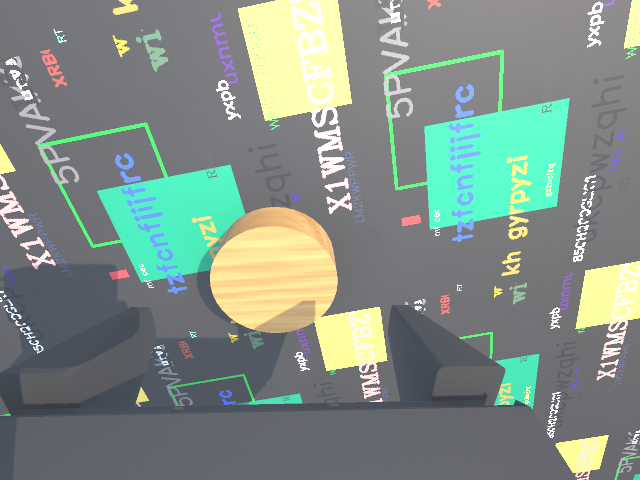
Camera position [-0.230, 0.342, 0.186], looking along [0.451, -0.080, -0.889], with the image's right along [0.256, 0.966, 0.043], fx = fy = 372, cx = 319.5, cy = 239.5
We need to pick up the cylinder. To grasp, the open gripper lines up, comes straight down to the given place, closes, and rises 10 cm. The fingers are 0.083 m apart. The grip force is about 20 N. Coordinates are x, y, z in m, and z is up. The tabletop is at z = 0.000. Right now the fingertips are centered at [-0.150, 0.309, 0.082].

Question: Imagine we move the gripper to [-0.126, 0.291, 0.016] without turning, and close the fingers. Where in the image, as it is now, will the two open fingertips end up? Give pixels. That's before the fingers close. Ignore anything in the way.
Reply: [187, 284] and [341, 283]

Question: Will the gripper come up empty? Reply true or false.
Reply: false
